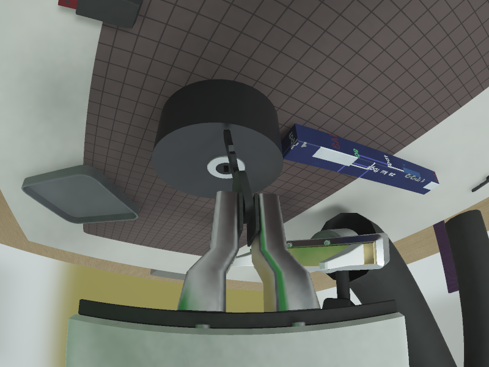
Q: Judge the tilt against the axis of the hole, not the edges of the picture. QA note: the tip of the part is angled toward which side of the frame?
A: Left
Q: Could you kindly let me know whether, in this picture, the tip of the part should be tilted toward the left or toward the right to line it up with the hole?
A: The tip should be tilted toward the right.
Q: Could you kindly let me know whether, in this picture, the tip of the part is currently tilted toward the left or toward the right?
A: The tip is tilted toward the left.
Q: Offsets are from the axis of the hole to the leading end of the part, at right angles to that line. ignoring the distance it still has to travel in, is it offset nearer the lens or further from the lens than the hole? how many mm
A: nearer the lens, 36.3 mm
